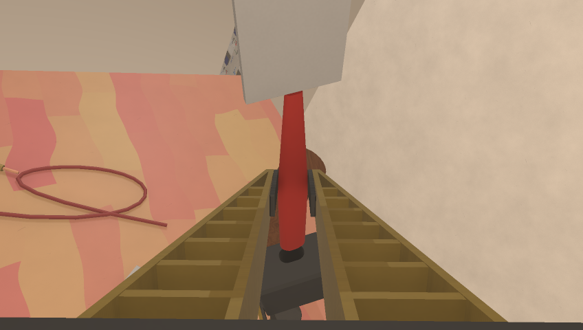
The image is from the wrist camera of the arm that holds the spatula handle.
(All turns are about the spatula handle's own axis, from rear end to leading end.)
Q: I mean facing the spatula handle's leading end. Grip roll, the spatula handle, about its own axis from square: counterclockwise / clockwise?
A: Clockwise
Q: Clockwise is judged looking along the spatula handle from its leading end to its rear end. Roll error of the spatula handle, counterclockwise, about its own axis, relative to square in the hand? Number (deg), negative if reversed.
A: -21
